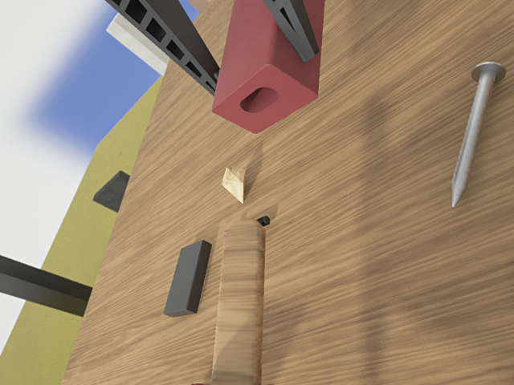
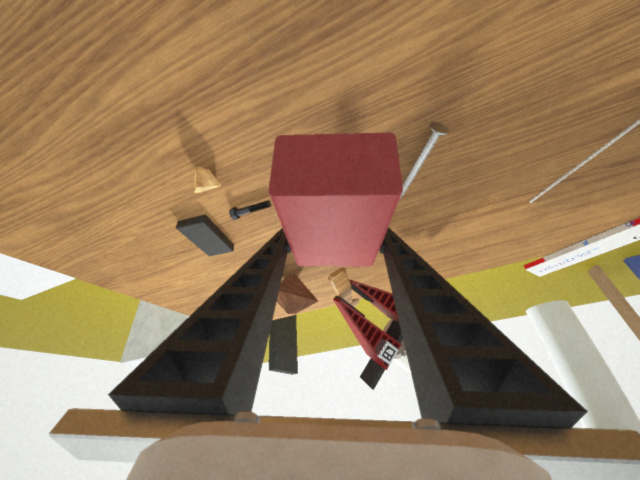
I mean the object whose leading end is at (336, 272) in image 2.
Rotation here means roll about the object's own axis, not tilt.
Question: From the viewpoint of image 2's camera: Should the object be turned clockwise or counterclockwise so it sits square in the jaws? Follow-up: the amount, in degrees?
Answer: Counterclockwise, 23°
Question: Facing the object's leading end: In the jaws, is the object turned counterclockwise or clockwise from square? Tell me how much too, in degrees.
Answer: Clockwise, 23°
